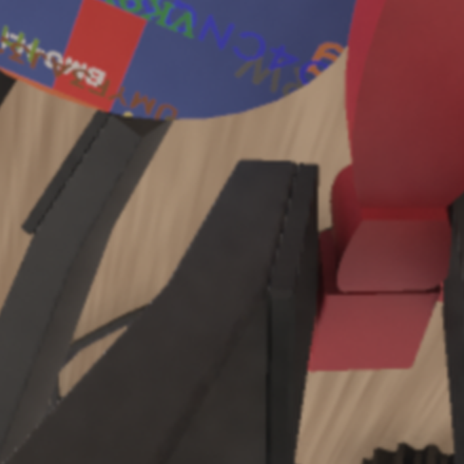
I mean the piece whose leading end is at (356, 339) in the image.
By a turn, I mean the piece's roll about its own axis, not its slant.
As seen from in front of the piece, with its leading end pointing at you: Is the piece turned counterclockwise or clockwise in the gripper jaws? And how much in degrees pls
clockwise, 9 degrees
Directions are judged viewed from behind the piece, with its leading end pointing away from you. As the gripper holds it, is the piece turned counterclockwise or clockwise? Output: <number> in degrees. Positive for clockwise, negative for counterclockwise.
-9
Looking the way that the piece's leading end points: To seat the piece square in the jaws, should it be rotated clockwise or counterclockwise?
clockwise
